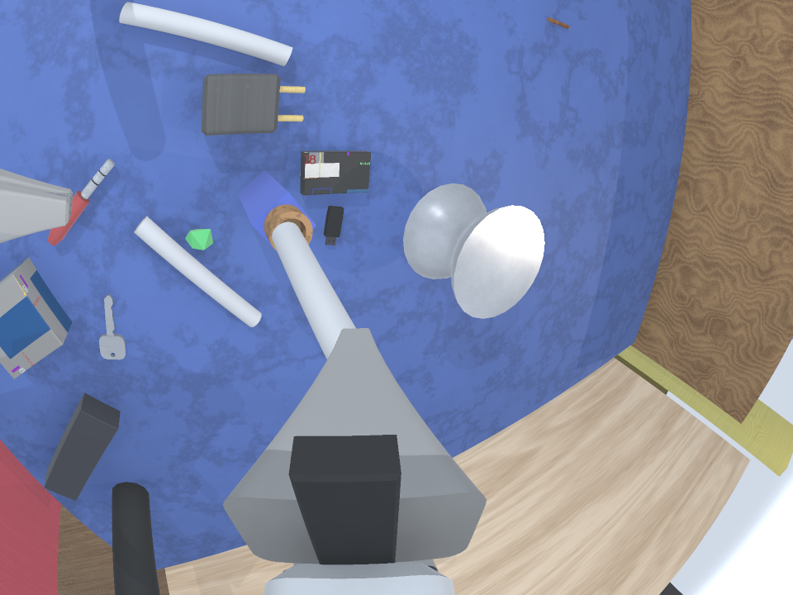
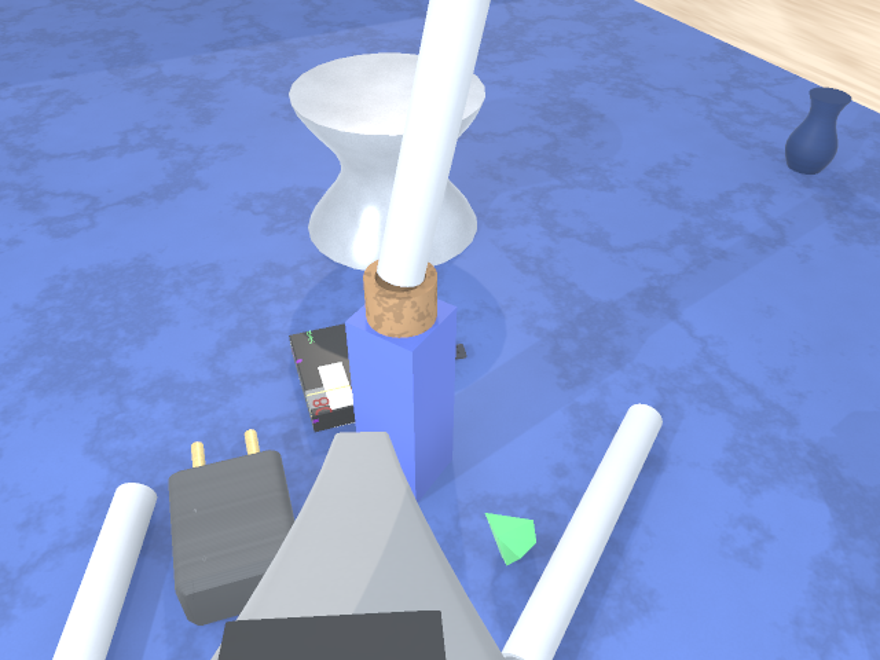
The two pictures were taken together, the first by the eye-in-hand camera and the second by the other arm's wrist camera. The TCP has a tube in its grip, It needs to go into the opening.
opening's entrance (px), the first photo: [291, 233]
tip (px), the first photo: [286, 234]
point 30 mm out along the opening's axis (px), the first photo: [307, 255]
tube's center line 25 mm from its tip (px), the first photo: [301, 265]
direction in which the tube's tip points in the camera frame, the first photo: [-0.47, -0.63, 0.62]
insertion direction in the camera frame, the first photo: [-0.48, -0.44, 0.76]
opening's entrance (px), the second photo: [400, 276]
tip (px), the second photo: [400, 273]
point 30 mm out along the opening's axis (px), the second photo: [397, 186]
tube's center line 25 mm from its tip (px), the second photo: [417, 195]
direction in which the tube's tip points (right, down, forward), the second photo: [-0.22, 0.80, 0.56]
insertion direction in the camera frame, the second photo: [-0.02, 0.75, 0.66]
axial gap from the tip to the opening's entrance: 3.4 mm
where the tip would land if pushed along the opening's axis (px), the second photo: [401, 283]
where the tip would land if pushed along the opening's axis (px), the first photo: [284, 232]
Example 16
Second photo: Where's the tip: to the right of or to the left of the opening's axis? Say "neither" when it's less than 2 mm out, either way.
neither
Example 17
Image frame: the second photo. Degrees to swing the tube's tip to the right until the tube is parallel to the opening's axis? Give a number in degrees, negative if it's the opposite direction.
12
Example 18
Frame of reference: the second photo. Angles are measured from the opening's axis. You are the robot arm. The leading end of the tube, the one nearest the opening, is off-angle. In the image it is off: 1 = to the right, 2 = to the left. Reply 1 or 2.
2
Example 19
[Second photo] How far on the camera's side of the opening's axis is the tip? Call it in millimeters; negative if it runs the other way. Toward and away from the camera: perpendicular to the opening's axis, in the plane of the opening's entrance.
3.4
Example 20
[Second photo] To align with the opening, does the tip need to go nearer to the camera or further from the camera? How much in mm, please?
3.4 mm further
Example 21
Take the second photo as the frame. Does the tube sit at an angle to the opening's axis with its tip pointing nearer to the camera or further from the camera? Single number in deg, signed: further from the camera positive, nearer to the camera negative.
-6
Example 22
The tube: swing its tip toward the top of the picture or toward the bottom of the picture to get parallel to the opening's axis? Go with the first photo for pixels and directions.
down
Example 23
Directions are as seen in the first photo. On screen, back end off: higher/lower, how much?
Lower, 13°
